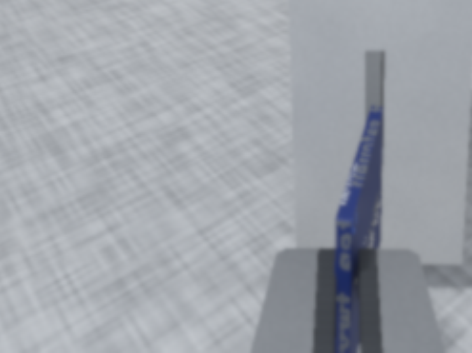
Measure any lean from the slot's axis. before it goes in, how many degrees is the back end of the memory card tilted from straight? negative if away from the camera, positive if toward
+9.5°
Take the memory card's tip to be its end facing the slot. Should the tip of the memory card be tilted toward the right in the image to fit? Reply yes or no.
no
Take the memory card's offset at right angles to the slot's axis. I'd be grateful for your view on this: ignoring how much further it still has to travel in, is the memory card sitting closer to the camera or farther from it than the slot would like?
farther
